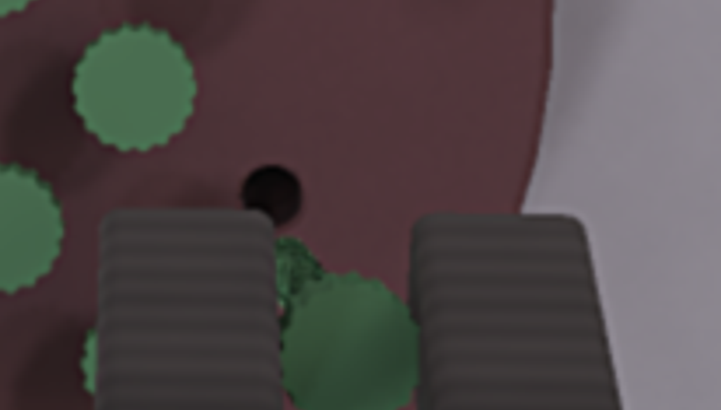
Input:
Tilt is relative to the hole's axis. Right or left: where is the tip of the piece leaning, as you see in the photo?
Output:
left
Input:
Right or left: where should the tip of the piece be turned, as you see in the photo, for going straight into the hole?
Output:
right
